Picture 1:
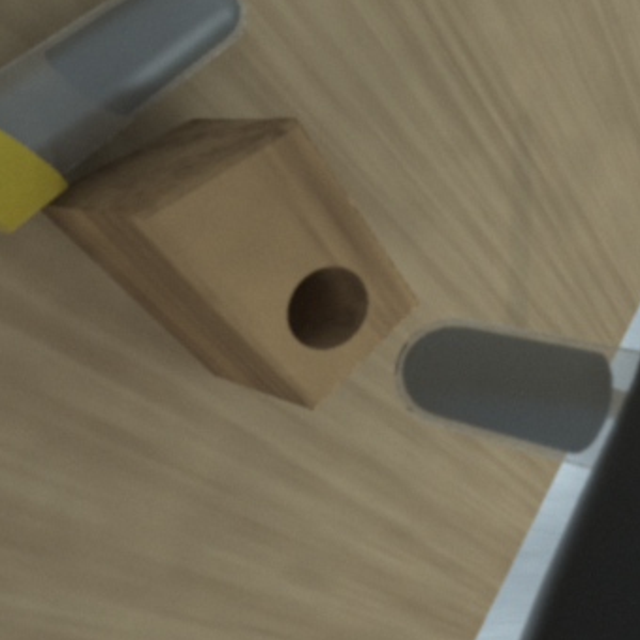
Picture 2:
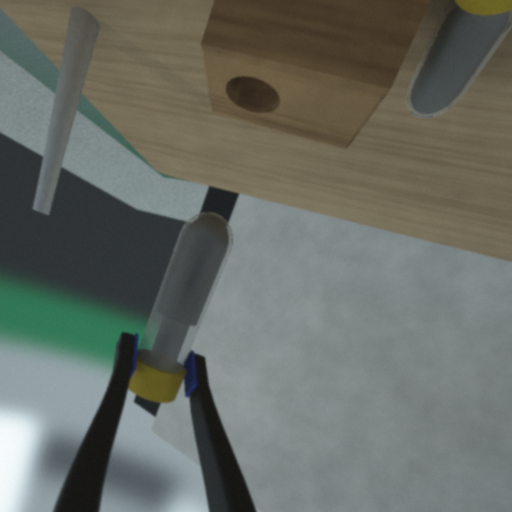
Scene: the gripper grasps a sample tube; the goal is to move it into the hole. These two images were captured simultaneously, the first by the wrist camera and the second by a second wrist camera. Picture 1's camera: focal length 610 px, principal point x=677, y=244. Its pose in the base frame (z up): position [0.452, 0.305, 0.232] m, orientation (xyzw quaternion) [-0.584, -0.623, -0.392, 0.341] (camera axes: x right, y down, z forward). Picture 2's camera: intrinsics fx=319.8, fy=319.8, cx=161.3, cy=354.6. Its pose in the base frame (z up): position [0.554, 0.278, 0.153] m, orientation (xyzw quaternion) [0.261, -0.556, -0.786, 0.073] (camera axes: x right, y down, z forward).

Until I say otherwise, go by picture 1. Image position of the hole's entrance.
x=330, y=308

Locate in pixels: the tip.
x=414, y=361

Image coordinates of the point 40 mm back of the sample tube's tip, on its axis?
x=574, y=399

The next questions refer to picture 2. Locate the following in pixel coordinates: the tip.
x=216, y=214

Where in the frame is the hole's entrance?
x=252, y=96

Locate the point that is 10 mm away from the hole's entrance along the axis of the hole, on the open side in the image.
x=242, y=124

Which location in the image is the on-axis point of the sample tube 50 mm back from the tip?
x=170, y=333

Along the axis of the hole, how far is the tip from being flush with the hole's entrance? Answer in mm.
46 mm

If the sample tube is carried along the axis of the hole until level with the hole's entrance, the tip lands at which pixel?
x=265, y=79

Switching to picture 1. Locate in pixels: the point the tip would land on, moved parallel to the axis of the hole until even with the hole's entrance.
x=283, y=327

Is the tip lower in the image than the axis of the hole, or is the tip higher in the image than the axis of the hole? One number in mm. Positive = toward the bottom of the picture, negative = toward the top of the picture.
7

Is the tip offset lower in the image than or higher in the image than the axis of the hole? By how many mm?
Lower, 7 mm

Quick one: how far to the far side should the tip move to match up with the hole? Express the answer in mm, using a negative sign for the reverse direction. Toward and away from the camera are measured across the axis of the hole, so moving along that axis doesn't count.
10

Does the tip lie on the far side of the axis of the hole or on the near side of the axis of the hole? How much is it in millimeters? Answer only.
Near side, 10 mm

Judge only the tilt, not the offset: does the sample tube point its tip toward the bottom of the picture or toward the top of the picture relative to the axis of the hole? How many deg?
Down, 1°

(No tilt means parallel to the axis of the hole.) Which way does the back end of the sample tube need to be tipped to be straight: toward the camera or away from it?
The back end needs to be tipped toward the camera.

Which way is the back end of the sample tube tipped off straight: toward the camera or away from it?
The back end is tipped away from the camera.

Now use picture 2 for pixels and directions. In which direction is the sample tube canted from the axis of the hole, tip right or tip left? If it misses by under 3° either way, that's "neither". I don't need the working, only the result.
neither

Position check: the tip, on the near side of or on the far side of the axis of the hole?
Near side

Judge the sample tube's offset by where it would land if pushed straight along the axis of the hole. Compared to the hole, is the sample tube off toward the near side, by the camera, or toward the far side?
Toward the near side, 12 mm.
